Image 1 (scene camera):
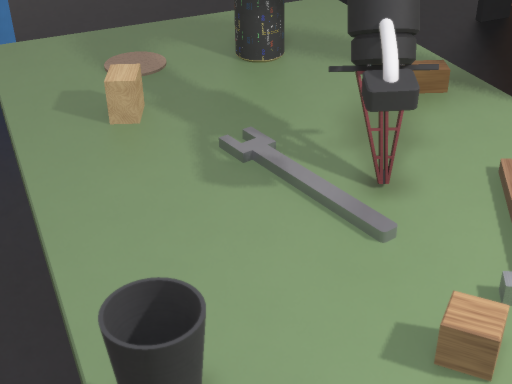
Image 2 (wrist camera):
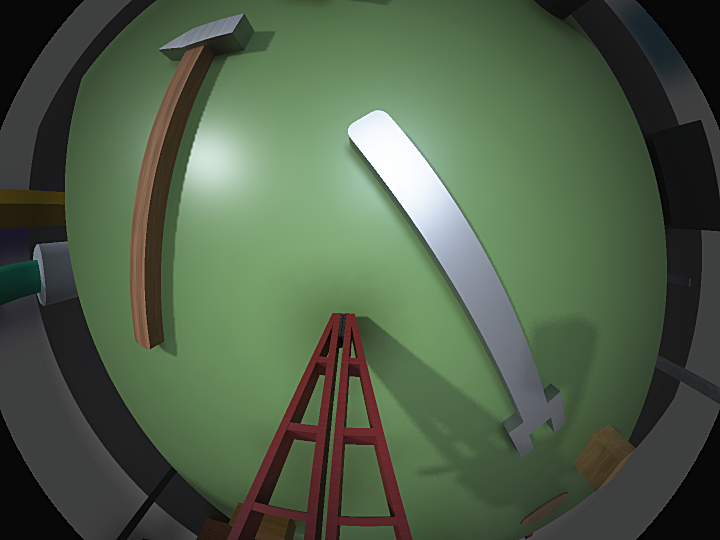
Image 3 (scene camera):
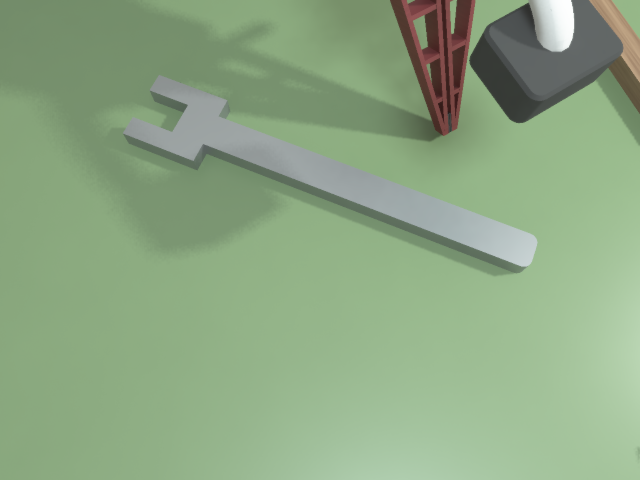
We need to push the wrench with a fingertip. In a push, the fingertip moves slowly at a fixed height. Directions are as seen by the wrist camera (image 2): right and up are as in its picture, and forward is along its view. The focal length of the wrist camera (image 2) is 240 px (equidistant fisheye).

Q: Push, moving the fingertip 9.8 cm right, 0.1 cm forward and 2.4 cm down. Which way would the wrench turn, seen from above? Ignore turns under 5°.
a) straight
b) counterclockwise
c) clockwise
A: a

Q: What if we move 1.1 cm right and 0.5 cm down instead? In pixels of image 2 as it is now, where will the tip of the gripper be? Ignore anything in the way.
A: [367, 330]
